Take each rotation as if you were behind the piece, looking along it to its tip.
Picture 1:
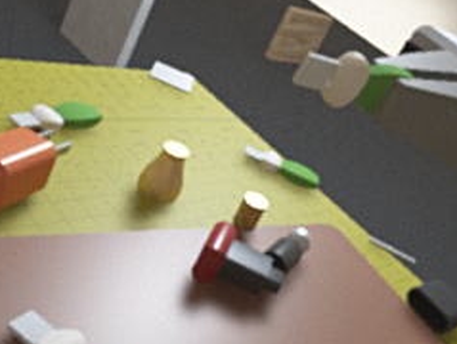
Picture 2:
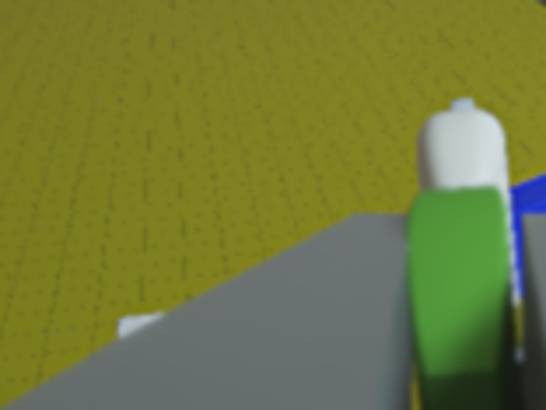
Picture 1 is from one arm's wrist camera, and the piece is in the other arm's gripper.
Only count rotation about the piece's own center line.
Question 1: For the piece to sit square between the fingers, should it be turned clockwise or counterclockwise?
clockwise
